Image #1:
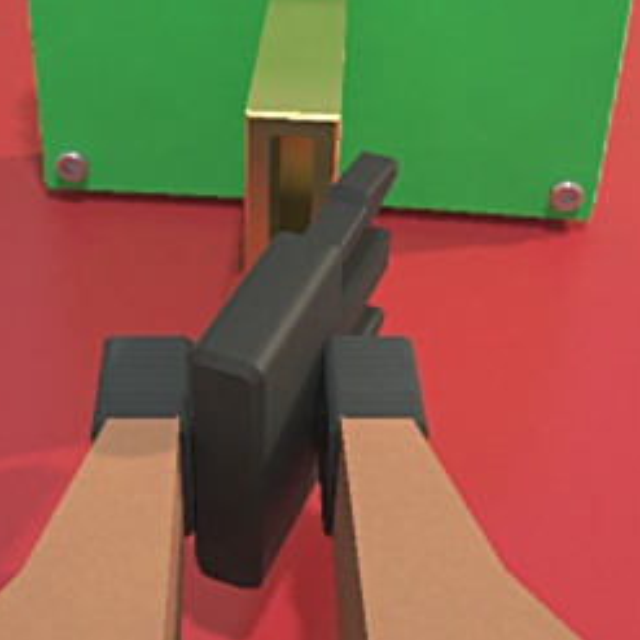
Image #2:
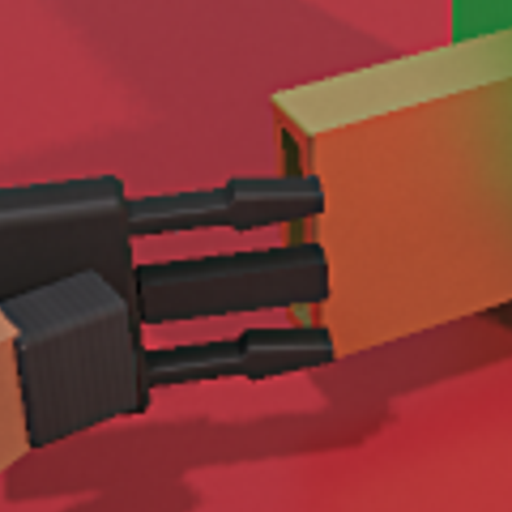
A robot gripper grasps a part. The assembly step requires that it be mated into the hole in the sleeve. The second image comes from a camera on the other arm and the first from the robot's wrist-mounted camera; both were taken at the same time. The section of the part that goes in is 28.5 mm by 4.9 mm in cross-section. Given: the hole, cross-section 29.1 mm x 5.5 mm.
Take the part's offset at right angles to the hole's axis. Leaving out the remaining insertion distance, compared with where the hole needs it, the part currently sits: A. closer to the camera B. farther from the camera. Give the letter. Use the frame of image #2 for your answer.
A
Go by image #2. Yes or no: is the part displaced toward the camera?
Yes
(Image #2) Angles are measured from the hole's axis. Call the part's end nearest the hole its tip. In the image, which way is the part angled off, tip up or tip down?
Tip down
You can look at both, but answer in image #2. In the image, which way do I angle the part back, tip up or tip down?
Tip up
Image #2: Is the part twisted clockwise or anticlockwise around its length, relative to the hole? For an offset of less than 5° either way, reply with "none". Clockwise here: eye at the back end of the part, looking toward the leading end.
none
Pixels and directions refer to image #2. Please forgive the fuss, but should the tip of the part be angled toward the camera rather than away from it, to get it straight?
No
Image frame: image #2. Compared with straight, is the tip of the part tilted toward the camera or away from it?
The tip is tilted 15° toward the camera.
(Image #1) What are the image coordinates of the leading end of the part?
(372, 241)
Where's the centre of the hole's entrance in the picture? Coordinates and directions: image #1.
(289, 235)
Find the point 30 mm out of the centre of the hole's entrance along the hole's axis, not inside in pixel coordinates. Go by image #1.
(270, 390)
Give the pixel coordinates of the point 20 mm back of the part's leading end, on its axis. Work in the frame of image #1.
(317, 333)
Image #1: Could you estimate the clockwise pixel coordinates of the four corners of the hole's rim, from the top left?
(269, 135), (314, 137), (306, 326), (266, 323)
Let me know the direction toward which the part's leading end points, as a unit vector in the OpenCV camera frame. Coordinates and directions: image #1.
[0.40, -0.58, 0.70]
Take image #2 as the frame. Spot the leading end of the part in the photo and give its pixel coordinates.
(326, 271)
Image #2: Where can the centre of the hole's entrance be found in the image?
(296, 232)
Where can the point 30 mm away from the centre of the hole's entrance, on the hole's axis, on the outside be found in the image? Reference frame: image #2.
(78, 299)
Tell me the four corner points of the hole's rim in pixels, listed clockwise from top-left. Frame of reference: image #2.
(281, 125), (300, 144), (311, 333), (293, 313)
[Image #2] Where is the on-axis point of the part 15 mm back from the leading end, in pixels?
(207, 286)
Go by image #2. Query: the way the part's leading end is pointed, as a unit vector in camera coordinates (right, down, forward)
[0.98, -0.13, 0.16]
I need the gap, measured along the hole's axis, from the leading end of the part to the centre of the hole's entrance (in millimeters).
1.0
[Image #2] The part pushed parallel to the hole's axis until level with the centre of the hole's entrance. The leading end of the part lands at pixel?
(334, 268)
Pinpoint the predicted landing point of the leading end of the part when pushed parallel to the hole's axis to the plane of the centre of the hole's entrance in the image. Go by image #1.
(372, 237)
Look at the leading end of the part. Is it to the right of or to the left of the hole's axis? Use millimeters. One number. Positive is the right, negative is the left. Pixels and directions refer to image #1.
10.7
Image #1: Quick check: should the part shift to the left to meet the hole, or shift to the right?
It should shift to the left.
